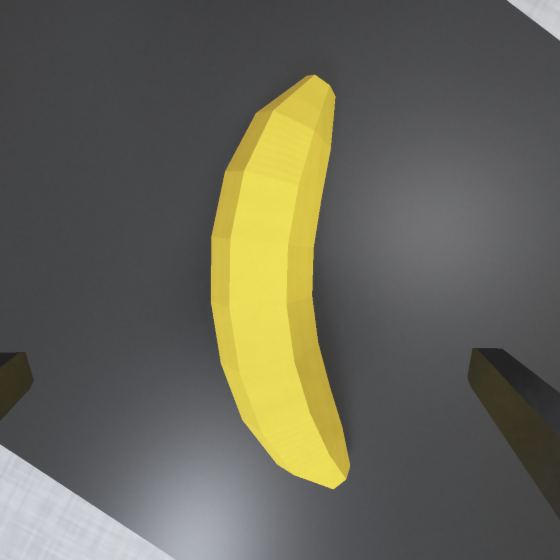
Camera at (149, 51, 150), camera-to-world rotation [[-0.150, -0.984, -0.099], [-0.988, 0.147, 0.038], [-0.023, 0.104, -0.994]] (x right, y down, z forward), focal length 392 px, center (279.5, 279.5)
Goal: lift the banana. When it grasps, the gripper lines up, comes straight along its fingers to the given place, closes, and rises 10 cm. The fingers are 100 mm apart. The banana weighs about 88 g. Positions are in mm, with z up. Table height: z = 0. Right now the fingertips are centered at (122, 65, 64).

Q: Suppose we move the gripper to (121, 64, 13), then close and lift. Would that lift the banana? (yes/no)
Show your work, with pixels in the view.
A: Open fingertips: (125, 324) and (404, 321)
Their height above the table: 13 mm
Way in: clear.
The fingers overlap it by 20 mm from their tips.
Width at the pads: 36 mm
Once gripped, the pads press on it about 5° from head-on.
Weight: about 88 g
Center of mass: (277, 297)
The pads can hold that.
Answer: yes
